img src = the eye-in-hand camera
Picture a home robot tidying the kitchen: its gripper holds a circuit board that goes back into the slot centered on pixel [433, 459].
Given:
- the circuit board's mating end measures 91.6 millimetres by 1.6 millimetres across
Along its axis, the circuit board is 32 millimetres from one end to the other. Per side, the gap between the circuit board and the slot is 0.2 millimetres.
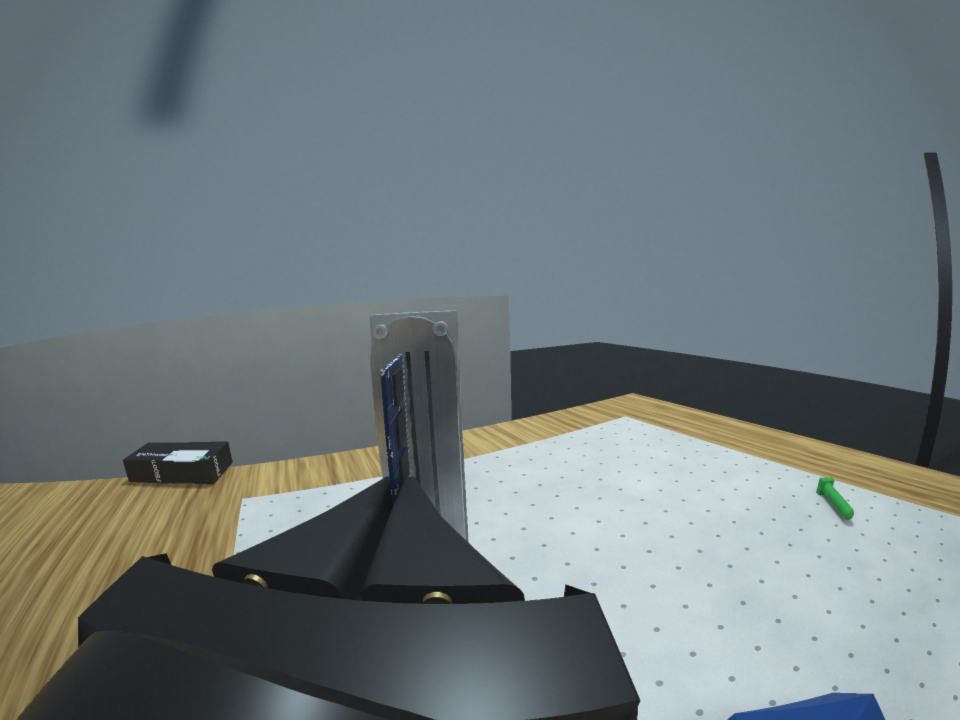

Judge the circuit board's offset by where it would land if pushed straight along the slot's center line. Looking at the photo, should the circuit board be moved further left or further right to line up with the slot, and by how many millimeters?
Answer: Further right, 8.4 mm
